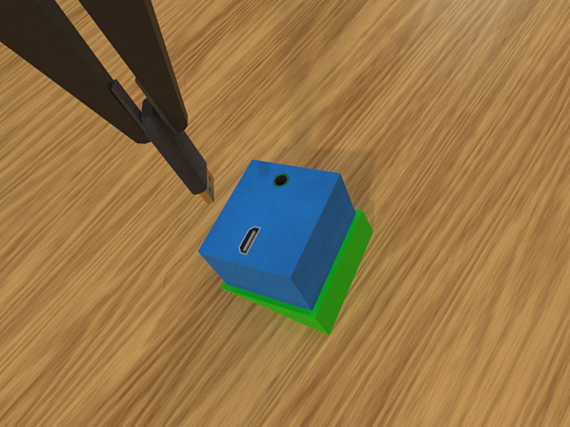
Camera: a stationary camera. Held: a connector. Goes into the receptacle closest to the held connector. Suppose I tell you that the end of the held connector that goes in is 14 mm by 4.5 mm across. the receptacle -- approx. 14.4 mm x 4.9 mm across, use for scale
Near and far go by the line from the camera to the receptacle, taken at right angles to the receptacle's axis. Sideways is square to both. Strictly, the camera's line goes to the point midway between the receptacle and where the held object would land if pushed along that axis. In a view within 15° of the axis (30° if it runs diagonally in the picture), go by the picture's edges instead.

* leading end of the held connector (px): [209, 191]
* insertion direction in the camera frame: [0.32, 0.57, 0.76]
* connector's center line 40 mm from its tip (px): [160, 125]
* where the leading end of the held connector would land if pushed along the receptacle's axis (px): [243, 238]
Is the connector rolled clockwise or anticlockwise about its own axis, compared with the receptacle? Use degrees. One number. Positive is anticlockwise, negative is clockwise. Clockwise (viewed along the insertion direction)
33
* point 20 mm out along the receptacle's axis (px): [231, 216]
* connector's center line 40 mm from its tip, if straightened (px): [161, 124]
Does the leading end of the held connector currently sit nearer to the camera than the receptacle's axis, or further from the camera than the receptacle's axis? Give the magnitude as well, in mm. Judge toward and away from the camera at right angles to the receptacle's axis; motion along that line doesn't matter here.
further, 2.3 mm
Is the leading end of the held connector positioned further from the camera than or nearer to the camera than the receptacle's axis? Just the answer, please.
further
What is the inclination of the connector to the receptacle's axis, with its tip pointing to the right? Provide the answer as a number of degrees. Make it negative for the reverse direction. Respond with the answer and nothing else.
0
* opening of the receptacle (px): [248, 239]
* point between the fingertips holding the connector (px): [165, 133]
